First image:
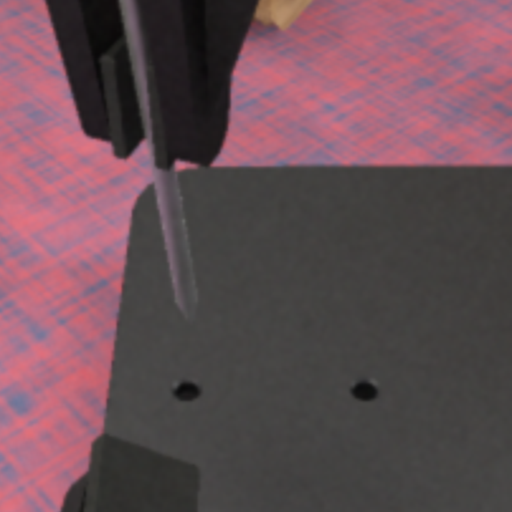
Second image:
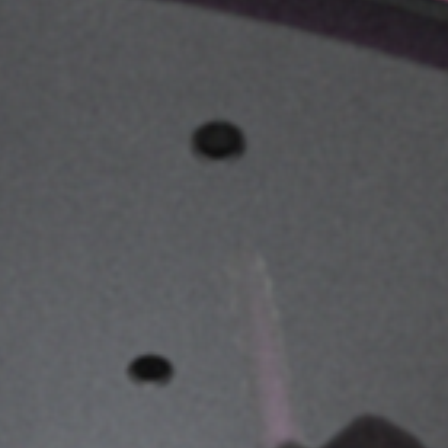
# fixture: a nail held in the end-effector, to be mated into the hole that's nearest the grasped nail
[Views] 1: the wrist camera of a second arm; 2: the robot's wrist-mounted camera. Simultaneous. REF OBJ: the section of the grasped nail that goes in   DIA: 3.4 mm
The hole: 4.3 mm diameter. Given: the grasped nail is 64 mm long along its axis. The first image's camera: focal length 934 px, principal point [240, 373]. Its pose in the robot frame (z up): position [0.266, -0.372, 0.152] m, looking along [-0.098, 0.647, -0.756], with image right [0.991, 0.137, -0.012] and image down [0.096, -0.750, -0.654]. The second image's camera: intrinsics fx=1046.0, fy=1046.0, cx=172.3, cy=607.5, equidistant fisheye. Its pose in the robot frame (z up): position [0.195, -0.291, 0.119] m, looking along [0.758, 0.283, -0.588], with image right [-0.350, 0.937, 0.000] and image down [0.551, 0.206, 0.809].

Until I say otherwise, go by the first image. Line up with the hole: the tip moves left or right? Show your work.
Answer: Tip at [191, 323], hole at [187, 389]
Gap along the axis ≈ 14.8 mm
Pushed straight in, it lands at [195, 380]
Its miss has a component of 9.0 px right
Scale that way ≈ 5.66 px/mm
Offset = 9.0 / 5.66 = 1.6 mm
Final answer: left

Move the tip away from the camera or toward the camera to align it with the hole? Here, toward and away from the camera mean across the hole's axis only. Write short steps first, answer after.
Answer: The first image: tip at [191, 323], hole at [187, 389]
The second image: tip at [240, 240], hole at [218, 144]
Let g be the gap along the axis, d the offset away from the first image's camera, and s the offset to the right in the first image
s ≈ 1.6 mm
In the first image it looks 10.9 mm out along the axis: 0.64 g + 0.76 d - 0.01 s = 10.9
In the second image it looks 1.4 mm across the axis (right is positive): 0.98 d - 0.21 s = 1.4
Solving: g = 15.0 mm, d = 1.8 mm
Final answer: toward

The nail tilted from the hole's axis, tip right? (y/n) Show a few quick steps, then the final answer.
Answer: Tip at [191, 323]
50 mm back along its center line: [141, 41]
If it were straight, that would be at [170, 46]
The difference has a component of 29.1 px left
At about 7.96 px/mm, that's 29.1 / 7.96 = 3.7 mm
Its tail end leans asin(3.7 / 50) = 4° that way, so its tip points right
Final answer: yes

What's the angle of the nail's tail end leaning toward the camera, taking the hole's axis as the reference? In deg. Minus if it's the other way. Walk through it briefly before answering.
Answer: Tip at [191, 323]
50 mm back along its center line: [141, 41]
If it were straight, that would be at [170, 46]
The difference has a component of 8.1 px away from the camera
At about 4.13 px/mm, that's 8.1 / 4.13 = 2.0 mm
Its tail end leans asin(2.0 / 50) = 2° that way, so its tip points toward the camera
Final answer: -2
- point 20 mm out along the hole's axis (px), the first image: [180, 309]
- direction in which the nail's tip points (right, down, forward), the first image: [0.09, 0.68, 0.73]
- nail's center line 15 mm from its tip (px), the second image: [259, 335]
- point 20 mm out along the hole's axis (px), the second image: [226, 256]
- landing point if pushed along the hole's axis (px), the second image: [233, 160]
